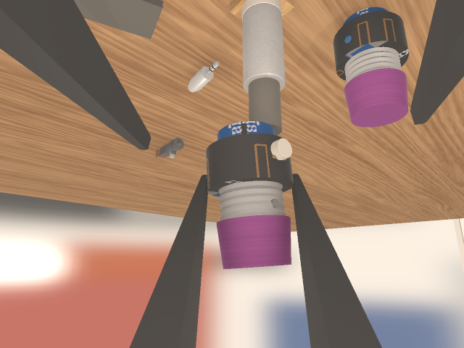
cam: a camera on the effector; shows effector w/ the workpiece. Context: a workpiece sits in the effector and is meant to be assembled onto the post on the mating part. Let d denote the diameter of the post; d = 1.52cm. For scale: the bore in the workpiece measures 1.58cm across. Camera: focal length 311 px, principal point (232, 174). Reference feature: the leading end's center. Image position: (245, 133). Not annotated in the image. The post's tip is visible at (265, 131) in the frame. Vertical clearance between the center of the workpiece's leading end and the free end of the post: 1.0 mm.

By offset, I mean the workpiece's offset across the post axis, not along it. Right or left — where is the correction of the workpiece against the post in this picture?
Right
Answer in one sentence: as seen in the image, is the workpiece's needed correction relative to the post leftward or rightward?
Its needed correction is rightward.
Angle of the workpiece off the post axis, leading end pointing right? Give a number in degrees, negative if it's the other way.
-4
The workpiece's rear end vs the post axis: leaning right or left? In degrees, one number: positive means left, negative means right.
-4
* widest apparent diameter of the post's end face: 33 px
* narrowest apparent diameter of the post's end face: 13 px
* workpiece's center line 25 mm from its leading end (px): (250, 185)
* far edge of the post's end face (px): (265, 137)
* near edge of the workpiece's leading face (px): (244, 120)
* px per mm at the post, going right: 2.2
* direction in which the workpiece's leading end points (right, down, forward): [-0.07, -0.96, 0.28]
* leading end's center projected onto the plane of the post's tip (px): (245, 131)
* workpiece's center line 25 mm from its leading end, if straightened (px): (246, 185)
